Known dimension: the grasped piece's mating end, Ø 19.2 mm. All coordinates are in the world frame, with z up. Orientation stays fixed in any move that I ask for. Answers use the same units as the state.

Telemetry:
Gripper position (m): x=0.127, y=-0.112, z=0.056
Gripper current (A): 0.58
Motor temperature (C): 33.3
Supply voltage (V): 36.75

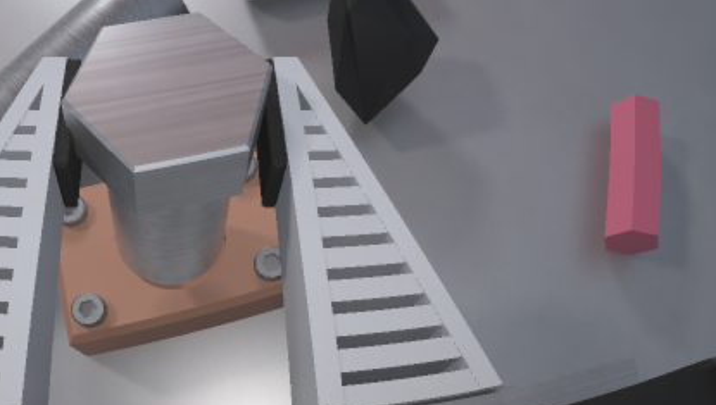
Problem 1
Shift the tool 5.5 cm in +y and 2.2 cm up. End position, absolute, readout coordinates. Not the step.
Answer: x=0.127, y=-0.057, z=0.078
